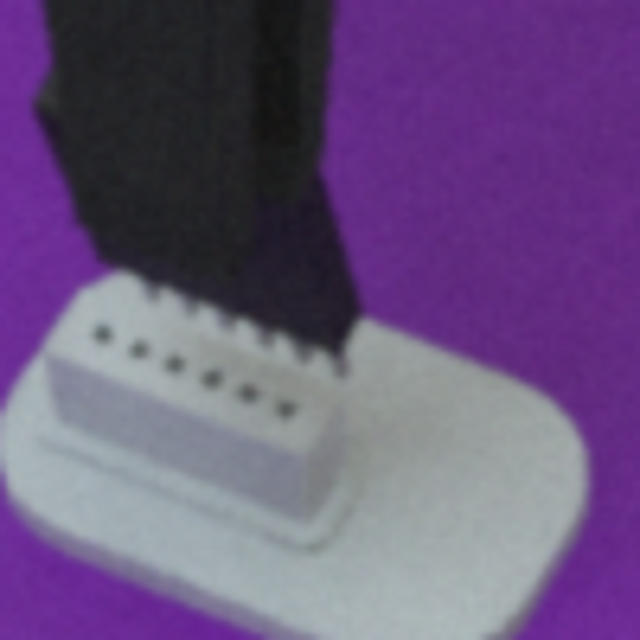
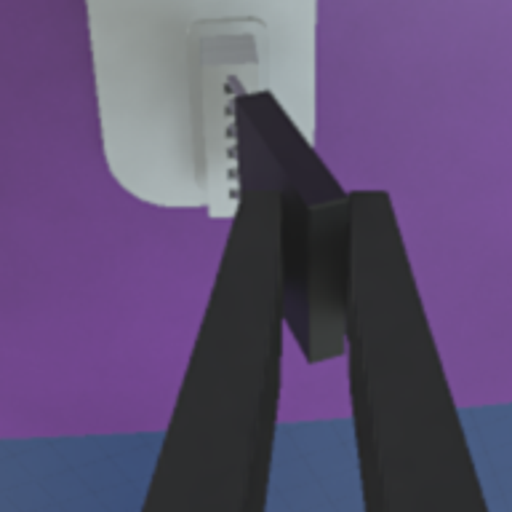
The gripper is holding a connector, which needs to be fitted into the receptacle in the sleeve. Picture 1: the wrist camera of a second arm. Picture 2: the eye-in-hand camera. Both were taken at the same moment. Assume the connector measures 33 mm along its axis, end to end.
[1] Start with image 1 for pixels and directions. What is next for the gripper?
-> Swing the connector's back end 8° right and 13° away from the camera, pivoting on its tip. Shift the connector 4.8 mm left and 3.2 mm away from the camera. Then slide it straight in.
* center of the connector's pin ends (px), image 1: (248, 335)
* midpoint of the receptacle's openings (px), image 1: (193, 370)
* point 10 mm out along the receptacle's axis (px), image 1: (185, 289)
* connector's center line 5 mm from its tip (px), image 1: (238, 307)
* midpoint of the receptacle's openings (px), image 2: (232, 143)
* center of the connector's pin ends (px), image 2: (234, 137)
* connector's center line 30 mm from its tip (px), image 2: (318, 271)
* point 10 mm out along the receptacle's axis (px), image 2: (236, 183)
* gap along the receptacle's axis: 7.5 mm
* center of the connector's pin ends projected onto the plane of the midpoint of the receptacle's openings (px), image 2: (231, 108)
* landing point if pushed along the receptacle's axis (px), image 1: (253, 395)

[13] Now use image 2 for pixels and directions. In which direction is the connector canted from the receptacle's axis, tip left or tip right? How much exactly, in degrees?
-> left, 15°

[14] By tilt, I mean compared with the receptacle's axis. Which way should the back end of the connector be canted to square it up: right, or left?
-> It should be canted left.
